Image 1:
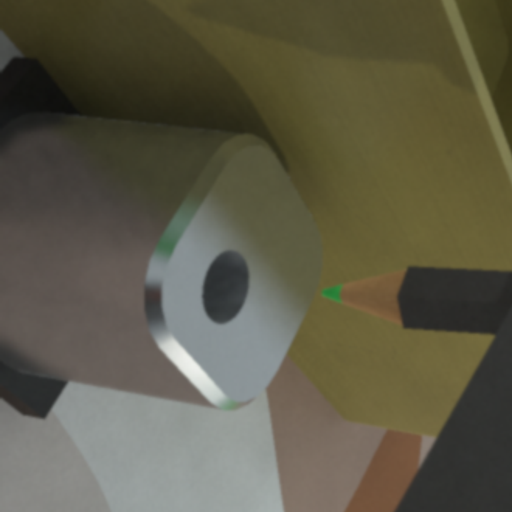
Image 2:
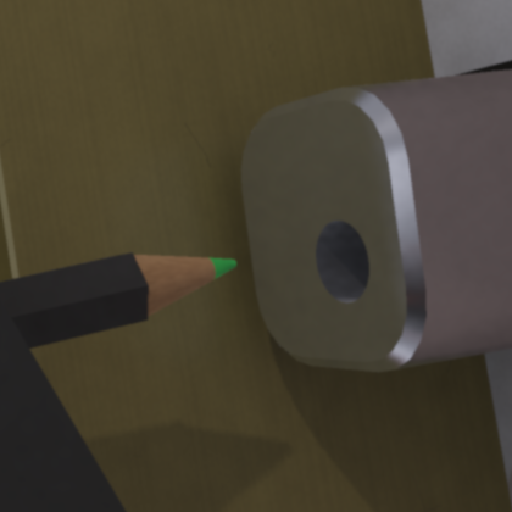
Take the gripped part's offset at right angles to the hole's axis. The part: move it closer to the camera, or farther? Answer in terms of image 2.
Closer
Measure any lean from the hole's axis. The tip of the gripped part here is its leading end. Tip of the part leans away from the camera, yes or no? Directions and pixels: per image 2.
No
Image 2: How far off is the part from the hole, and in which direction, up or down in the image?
2 mm up
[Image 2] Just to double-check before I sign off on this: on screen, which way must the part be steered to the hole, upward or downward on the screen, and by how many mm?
Downward, 2 mm
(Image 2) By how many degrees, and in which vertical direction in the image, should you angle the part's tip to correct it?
4° down
